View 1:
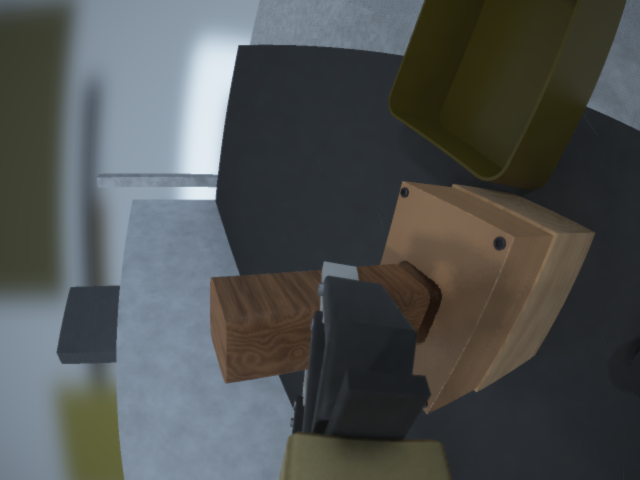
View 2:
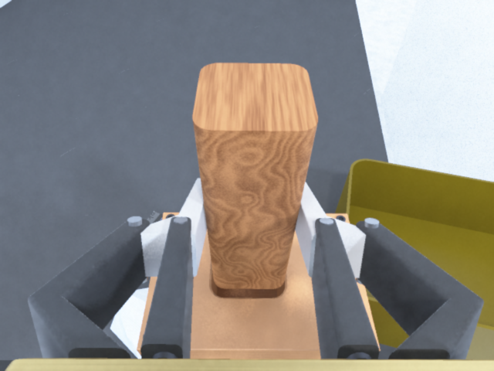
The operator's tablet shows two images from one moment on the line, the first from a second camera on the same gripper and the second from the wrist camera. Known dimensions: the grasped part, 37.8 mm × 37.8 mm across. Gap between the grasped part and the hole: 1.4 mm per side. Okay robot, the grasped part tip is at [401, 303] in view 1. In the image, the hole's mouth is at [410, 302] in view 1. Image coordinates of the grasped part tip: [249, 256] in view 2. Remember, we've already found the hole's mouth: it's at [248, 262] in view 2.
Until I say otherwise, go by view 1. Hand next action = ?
It's lined up and straight, so guide it straight in.
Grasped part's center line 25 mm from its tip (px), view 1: [366, 309]
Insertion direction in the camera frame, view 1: [0.89, -0.03, 0.46]
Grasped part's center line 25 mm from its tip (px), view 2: [249, 230]
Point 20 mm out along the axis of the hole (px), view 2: [248, 244]
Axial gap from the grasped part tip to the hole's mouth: 7.1 mm
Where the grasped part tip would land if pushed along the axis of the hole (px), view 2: [248, 262]
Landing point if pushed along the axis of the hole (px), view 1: [410, 301]
